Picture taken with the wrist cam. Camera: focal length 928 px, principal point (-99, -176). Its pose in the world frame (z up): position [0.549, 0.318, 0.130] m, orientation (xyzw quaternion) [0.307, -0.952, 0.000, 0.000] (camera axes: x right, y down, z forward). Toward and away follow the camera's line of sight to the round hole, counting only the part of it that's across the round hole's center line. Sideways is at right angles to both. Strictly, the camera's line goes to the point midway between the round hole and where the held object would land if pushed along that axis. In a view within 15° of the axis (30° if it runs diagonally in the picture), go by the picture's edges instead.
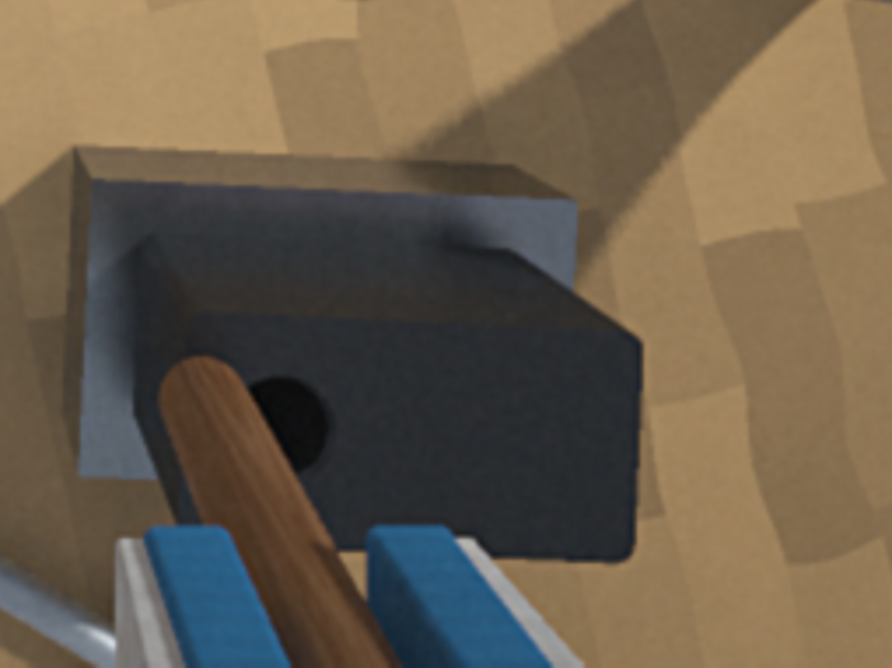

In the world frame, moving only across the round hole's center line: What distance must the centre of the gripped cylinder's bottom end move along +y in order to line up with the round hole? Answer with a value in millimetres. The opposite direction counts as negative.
-2.3
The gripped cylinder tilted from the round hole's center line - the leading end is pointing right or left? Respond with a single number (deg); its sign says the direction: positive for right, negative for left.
1
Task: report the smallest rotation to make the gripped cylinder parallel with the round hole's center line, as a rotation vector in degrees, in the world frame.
[-1, -6, 0]
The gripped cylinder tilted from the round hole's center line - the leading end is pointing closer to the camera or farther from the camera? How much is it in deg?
6° farther
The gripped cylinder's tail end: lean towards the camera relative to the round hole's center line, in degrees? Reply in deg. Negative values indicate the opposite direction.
6
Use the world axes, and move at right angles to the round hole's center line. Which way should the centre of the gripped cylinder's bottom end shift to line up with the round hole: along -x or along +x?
-x
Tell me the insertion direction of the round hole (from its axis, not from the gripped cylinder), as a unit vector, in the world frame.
[0.00, 0.00, -1.00]
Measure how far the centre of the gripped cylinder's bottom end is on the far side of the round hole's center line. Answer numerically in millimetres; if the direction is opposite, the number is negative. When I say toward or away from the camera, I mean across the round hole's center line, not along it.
-9.6
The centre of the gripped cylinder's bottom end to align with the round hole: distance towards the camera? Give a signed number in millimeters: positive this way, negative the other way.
-9.6
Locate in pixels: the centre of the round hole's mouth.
(280, 431)
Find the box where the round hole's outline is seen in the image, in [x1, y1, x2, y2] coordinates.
[229, 381, 330, 482]
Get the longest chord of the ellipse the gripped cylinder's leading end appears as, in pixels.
76
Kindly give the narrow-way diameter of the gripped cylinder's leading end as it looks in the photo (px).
70
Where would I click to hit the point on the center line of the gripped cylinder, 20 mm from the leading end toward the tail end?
(246, 493)
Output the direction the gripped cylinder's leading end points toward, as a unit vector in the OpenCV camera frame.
[0.07, 0.08, 0.99]
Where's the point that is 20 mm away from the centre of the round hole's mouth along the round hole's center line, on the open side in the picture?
(353, 549)
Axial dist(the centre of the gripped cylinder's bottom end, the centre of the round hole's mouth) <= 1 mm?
Yes
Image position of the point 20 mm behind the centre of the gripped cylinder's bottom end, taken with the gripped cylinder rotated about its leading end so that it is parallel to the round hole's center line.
(259, 509)
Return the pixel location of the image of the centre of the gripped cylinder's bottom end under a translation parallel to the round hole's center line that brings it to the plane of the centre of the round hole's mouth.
(199, 394)
